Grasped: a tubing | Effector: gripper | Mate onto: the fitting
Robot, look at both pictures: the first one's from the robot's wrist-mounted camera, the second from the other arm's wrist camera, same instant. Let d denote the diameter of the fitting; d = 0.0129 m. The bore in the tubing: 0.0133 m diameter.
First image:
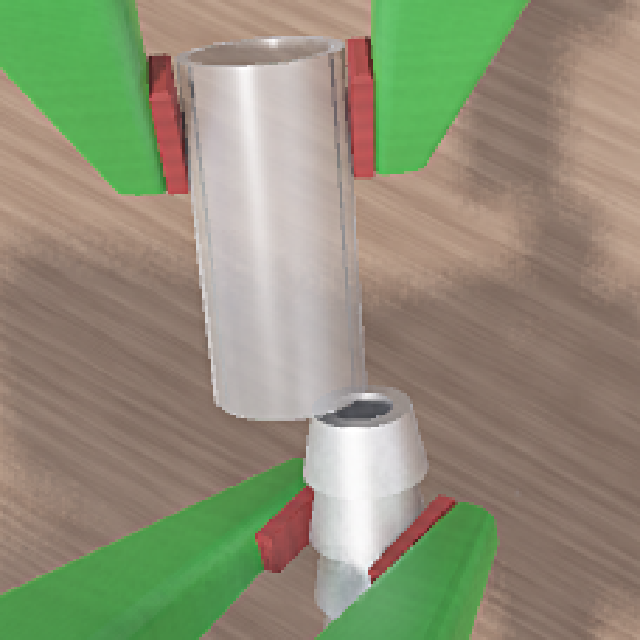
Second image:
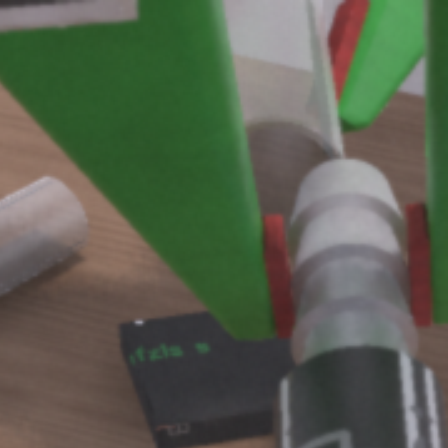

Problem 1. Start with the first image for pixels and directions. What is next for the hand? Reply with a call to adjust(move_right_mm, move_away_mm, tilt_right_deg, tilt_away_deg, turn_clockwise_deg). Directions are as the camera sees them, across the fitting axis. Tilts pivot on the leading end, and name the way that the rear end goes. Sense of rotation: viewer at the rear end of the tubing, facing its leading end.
adjust(7.0, -3.0, 0, -4, 0)
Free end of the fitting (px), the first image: (361, 406)
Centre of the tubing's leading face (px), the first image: (290, 393)
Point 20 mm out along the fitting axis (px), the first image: (348, 209)
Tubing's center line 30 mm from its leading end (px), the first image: (262, 84)
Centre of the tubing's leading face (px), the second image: (274, 184)
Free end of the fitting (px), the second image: (344, 198)
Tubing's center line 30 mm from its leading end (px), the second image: (259, 28)
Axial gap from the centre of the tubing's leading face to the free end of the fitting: 0.06 cm
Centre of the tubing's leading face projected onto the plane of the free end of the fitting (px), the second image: (275, 187)
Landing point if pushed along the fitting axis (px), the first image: (291, 399)
